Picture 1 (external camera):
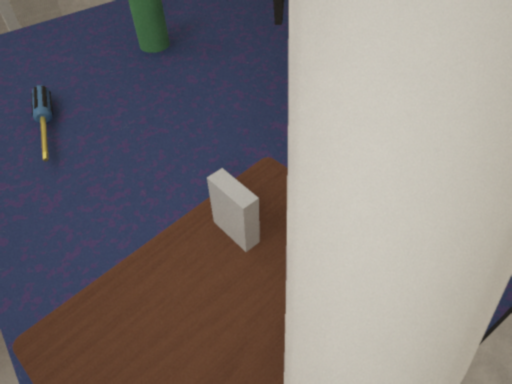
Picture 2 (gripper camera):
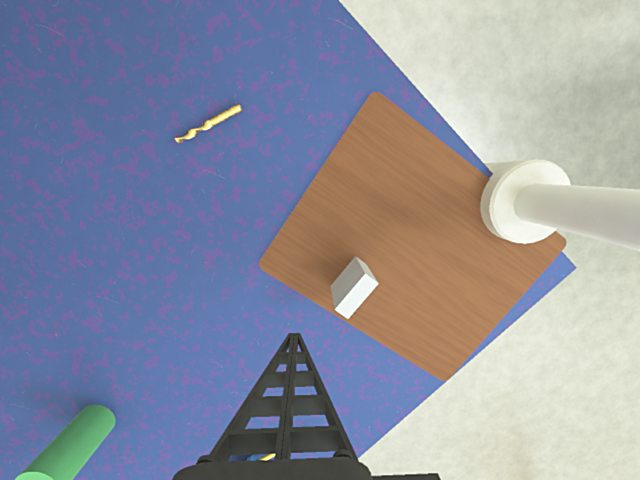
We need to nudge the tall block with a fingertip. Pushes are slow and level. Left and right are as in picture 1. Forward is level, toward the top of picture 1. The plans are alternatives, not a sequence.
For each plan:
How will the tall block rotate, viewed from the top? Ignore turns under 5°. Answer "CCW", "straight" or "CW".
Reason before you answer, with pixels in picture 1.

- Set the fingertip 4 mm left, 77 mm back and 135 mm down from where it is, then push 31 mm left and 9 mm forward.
Center of mass: (234, 211)
Path: (273, 229) to (235, 221)
Looking along the push, its line passes 18 mm left of the center of mass.
Pushing on the left turns it clockwise.
Answer: CW

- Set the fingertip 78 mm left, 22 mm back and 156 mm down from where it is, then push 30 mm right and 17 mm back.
Center of mass: (234, 211)
Path: (192, 197) to (223, 210)
Looking along the push, its line passes 3 mm left of the center of mass.
That leaves almost no lever to turn it.
Answer: straight
